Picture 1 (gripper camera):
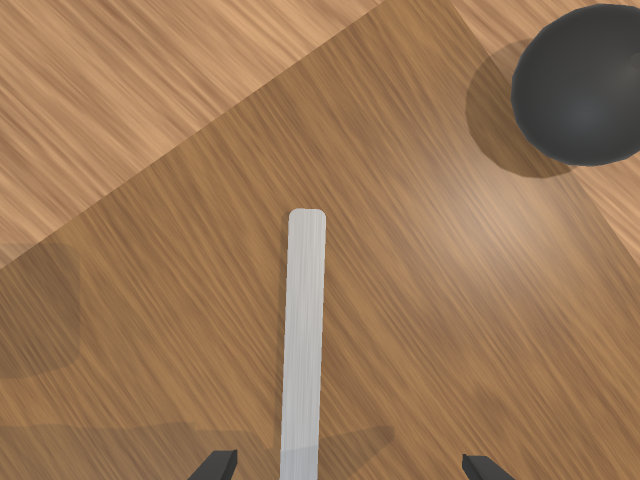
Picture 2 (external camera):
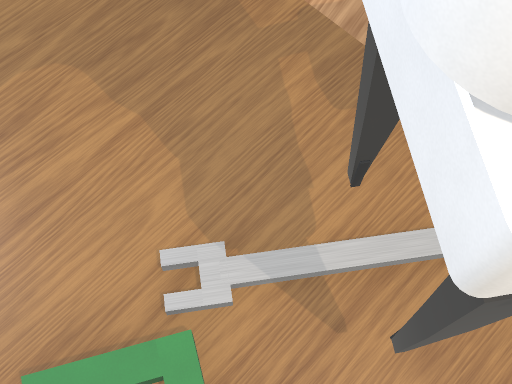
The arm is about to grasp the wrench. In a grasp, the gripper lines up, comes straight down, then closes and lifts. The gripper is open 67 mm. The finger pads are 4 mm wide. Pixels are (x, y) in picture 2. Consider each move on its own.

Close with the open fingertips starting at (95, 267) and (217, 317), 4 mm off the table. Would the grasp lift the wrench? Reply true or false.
false

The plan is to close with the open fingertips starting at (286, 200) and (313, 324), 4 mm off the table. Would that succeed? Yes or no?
Yes

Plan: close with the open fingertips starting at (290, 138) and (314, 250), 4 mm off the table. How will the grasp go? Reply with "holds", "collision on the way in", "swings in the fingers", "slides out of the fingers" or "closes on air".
collision on the way in

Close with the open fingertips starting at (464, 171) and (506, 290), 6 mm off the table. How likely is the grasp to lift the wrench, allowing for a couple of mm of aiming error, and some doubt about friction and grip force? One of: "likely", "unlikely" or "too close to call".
too close to call
